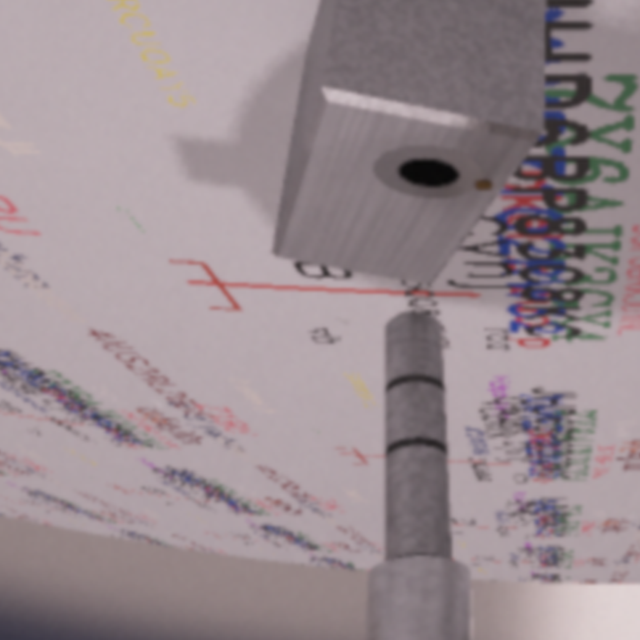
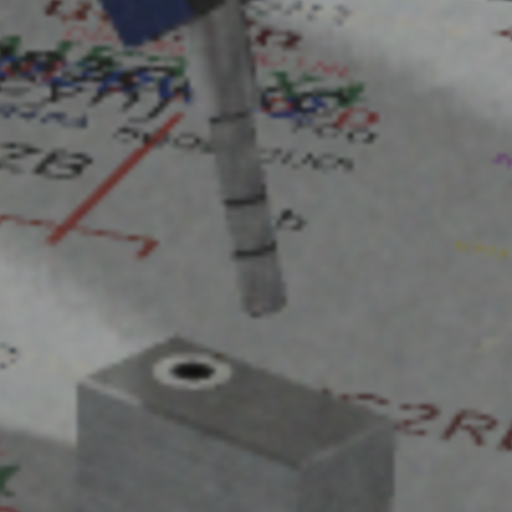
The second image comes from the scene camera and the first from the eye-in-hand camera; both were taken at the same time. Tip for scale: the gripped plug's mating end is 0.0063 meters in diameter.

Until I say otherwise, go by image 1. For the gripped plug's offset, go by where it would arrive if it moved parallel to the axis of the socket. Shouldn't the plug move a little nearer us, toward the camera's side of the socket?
Yes
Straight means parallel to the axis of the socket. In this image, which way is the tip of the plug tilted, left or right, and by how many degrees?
Left, 6 degrees
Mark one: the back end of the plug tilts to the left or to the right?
right
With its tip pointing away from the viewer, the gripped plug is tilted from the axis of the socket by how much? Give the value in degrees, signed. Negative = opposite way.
+17
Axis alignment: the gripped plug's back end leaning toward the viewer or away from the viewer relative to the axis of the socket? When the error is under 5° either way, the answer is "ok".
toward
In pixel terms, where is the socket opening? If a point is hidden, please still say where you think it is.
[428, 172]
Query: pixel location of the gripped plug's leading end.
[413, 322]
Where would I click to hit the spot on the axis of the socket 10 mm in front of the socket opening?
[420, 260]
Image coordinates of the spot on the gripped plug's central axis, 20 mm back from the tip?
[417, 482]
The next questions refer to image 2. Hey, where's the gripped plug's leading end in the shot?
[266, 312]
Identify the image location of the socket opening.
[192, 371]
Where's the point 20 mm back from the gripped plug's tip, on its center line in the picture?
[241, 178]
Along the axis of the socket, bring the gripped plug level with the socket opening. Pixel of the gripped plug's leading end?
[263, 390]
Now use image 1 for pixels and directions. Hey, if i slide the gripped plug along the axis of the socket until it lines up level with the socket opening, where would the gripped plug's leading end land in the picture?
[423, 221]
